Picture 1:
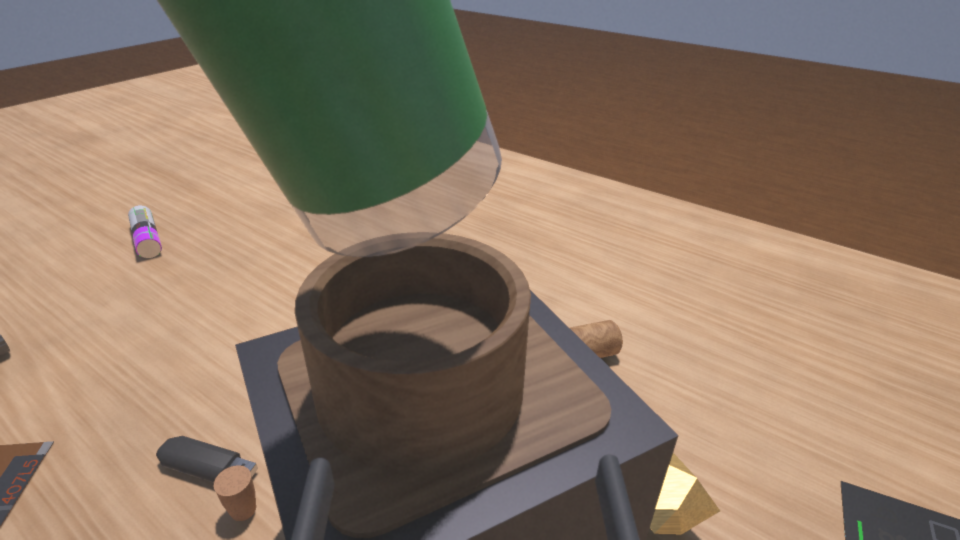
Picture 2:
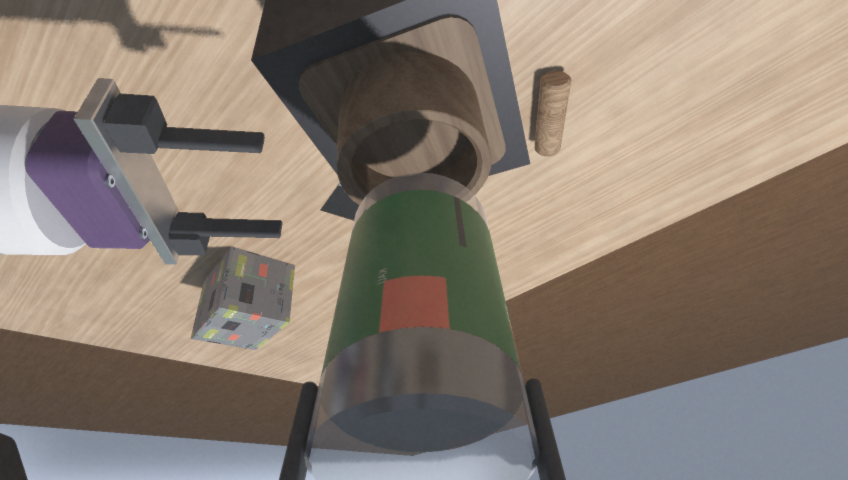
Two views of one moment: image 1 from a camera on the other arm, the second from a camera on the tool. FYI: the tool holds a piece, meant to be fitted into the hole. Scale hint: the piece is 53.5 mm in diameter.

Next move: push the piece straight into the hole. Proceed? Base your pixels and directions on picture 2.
Not yet. Tilt the piece's back end 3° right and 20° away from the camera, pivoting on its leading end. Then guide it straight in.
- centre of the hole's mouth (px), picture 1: [414, 290]
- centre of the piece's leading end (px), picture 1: [406, 192]
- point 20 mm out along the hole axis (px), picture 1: [410, 231]
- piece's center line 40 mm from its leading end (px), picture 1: [336, 46]
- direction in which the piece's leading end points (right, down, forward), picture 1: [0.31, 0.71, 0.63]
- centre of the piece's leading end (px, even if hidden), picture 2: [420, 229]
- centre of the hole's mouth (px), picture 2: [415, 172]
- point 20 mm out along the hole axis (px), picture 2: [418, 207]
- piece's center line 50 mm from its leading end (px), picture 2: [421, 321]
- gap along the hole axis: 32.0 mm
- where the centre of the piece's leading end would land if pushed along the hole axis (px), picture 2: [415, 171]
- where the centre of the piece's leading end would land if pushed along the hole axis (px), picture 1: [413, 290]

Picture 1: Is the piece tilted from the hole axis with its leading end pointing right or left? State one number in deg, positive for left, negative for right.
-19

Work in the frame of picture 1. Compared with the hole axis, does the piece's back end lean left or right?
left
